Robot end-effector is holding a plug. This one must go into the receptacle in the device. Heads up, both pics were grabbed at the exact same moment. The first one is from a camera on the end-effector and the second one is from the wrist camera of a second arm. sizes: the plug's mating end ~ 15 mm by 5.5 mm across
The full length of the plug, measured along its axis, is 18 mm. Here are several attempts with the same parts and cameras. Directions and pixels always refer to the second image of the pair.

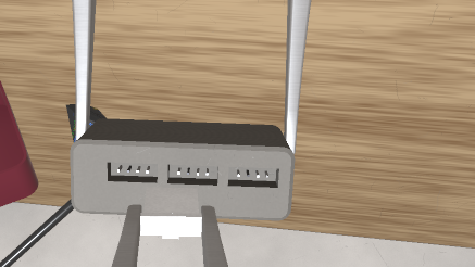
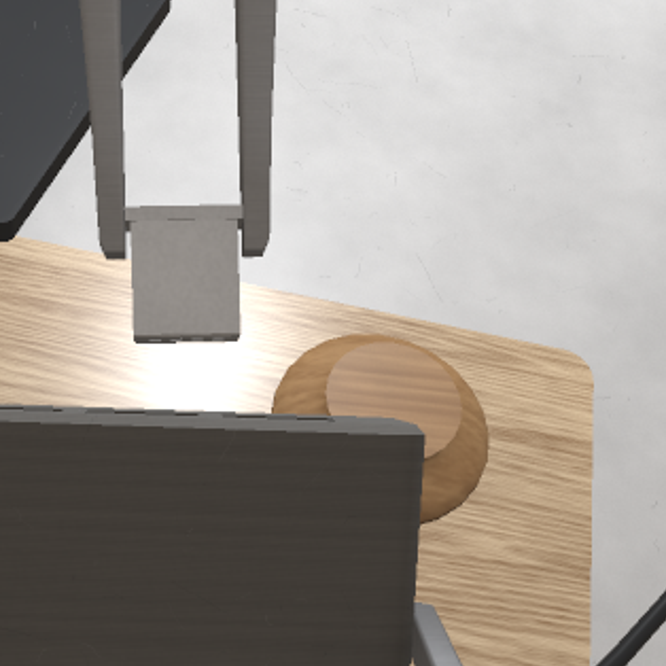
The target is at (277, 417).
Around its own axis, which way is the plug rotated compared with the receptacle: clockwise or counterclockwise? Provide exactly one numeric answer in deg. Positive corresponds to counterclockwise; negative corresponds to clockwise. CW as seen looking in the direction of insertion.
0
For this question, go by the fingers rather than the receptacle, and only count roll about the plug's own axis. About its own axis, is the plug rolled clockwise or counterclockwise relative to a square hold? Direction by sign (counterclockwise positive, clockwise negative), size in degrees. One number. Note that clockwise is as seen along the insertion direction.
0
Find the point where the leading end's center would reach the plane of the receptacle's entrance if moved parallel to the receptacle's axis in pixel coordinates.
(184, 413)

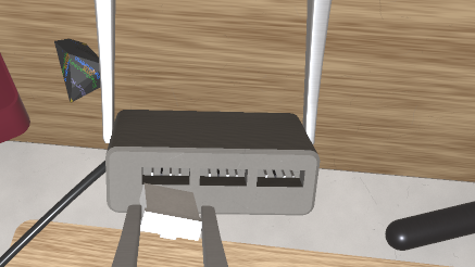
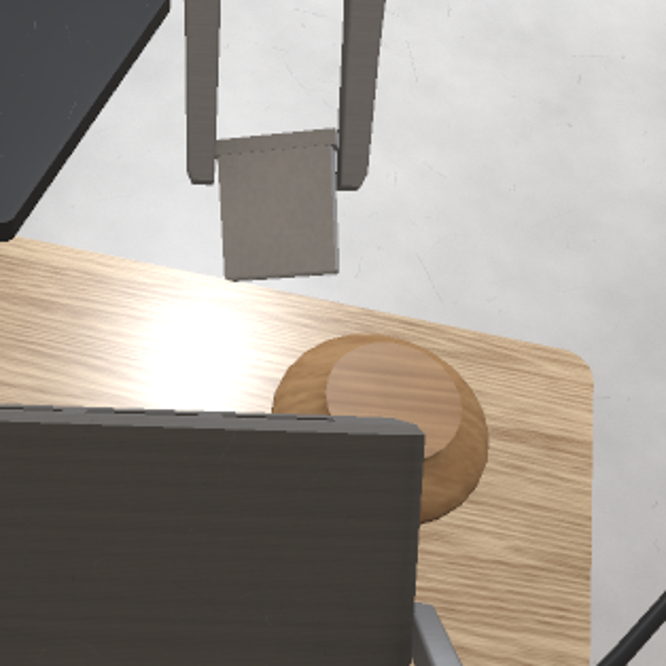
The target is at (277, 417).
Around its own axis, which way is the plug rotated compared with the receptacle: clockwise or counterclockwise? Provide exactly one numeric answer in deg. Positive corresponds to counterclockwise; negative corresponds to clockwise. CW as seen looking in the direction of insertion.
-14
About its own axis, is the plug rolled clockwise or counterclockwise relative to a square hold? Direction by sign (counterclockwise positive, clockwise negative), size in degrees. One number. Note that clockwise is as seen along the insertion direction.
-14
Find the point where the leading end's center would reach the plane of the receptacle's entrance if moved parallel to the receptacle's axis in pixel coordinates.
(276, 418)

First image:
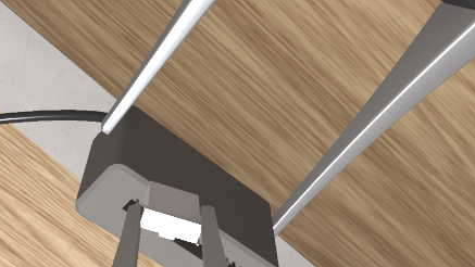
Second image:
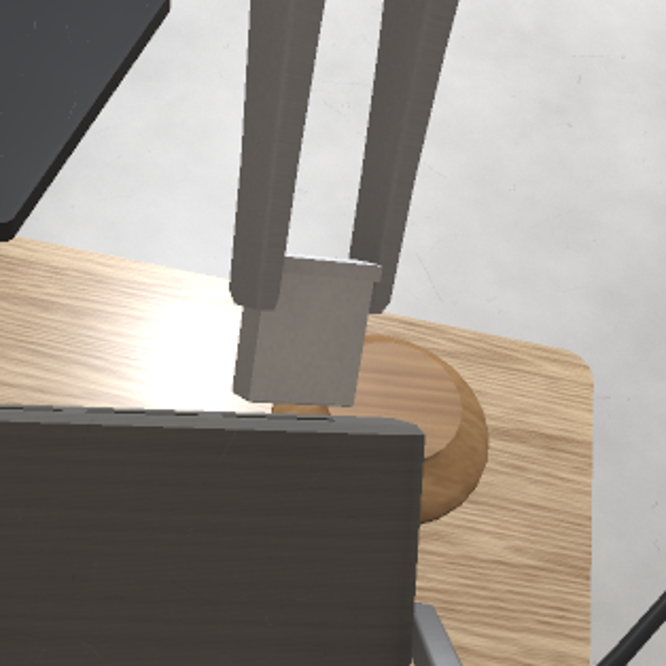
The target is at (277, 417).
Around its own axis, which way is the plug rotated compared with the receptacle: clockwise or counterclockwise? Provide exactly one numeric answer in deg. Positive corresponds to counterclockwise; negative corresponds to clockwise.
21
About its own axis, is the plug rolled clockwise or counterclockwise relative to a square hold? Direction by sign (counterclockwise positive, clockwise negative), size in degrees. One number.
-18
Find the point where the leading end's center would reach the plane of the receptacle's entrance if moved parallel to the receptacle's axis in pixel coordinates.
(291, 422)

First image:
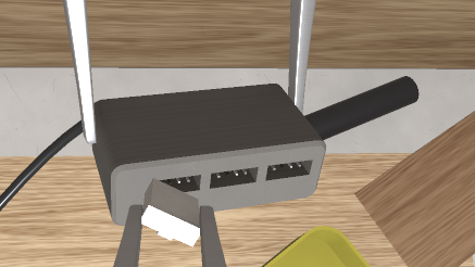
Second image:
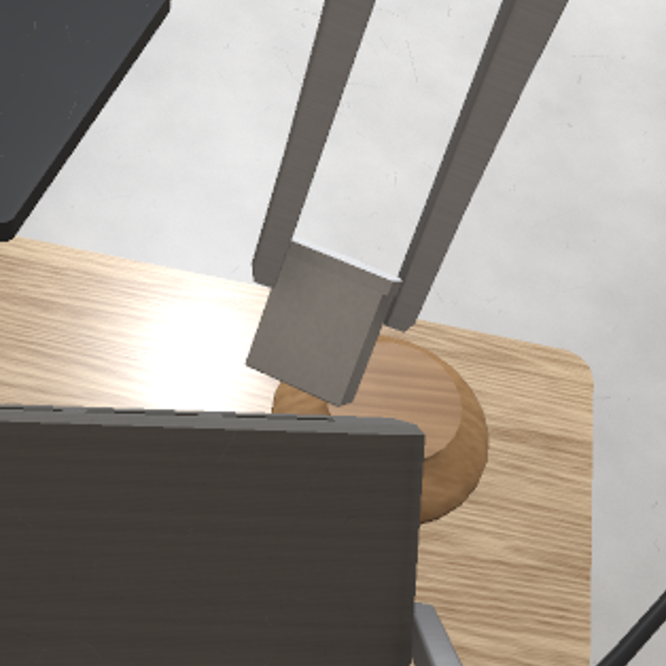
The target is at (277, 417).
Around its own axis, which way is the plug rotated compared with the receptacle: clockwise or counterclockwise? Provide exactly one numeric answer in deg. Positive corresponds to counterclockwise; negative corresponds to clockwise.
-27
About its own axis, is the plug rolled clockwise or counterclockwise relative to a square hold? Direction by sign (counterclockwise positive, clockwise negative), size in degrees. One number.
-27
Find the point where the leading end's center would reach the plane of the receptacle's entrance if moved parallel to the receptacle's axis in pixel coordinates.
(296, 418)

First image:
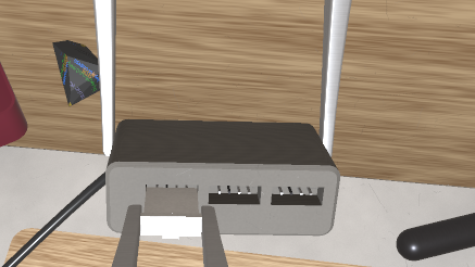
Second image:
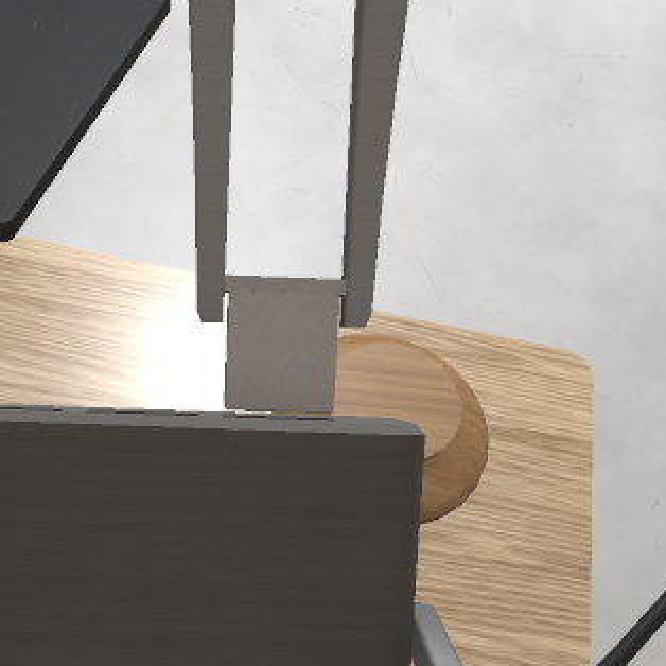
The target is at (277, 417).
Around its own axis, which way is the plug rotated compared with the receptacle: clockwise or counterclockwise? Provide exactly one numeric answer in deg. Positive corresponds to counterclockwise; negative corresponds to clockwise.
0
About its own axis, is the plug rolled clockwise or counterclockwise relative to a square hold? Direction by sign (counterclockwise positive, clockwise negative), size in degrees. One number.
0
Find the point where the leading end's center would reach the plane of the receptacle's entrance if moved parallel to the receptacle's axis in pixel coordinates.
(277, 417)
